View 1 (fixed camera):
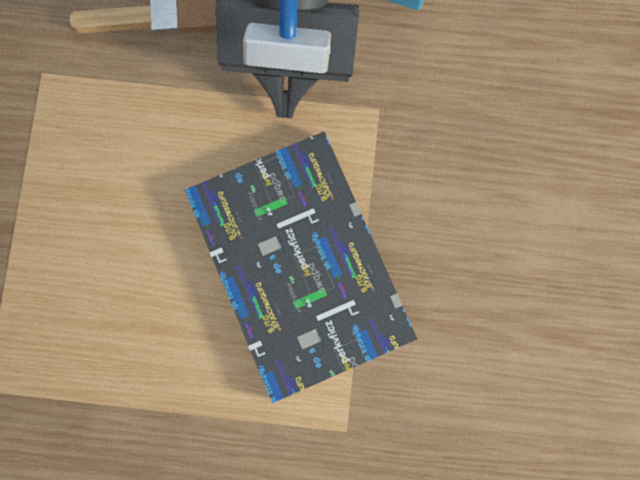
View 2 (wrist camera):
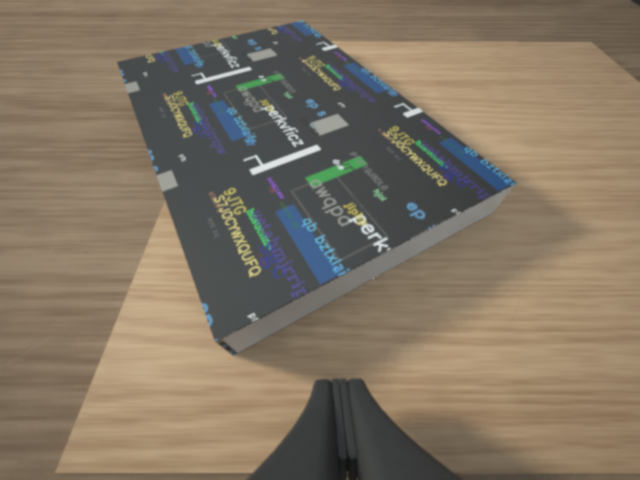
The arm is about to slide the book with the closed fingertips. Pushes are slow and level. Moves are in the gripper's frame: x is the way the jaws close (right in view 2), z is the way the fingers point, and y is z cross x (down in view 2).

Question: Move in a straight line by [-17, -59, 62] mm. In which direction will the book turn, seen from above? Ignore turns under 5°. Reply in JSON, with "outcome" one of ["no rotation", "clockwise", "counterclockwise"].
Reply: {"outcome": "no rotation"}
